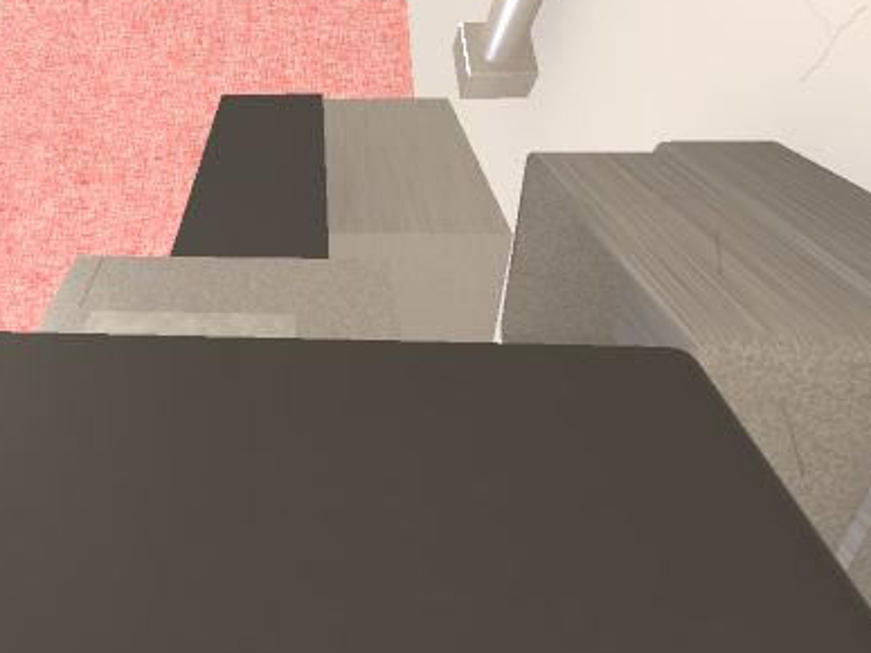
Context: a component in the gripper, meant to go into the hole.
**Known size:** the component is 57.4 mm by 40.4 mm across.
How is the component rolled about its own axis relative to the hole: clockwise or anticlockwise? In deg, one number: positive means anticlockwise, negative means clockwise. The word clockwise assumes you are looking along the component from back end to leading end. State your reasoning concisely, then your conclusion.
Across its leading end, its midline runs from (452,313) to (474,153)
Matched to the hole, that would run from (453,318) to (473,149)
So it's rolled about 5° clockwise
Answer: -5

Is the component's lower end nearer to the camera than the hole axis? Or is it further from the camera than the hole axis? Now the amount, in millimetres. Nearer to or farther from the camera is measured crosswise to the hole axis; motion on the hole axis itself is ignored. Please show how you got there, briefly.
Leading end at (462,239), hole at (566,339)
Gap along the axis ≈ 12.6 mm
Pushed straight in, it lands at (523,239)
Its miss has a component of 36.9 px further from the camera
Scale that way ≈ 1.9 px/mm
Offset = 36.9 / 1.9 = 19.4 mm
Answer: 19.4 mm further

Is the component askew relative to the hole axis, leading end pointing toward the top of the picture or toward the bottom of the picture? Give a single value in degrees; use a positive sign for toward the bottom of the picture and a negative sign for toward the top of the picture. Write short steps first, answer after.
Leading end at (462,239)
20 mm back along its center line: (366,238)
If it were straight, that would be at (366,238)
The difference has a component of 0.8 px toward the top of the picture
At about 4.7 px/mm, that's 0.8 / 4.7 = 0.2 mm
Its back end leans asin(0.2 / 20) = 1° that way, so its leading end points toward the bottom of the picture
Answer: 1

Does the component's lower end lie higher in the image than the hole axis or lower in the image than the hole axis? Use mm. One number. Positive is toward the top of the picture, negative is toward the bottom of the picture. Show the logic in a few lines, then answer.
Leading end at (462,239), hole at (566,339)
Gap along the axis ≈ 12.6 mm
Pushed straight in, it lands at (523,239)
Its miss has a component of 99.5 px toward the top of the picture
Scale that way ≈ 5.25 px/mm
Offset = 99.5 / 5.25 = 19.0 mm
Answer: 19.0

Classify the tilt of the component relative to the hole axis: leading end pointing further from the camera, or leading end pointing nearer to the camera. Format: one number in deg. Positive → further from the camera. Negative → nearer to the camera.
-1

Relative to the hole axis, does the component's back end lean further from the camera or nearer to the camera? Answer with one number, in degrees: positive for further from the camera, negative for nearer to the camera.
1

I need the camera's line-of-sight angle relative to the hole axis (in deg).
69
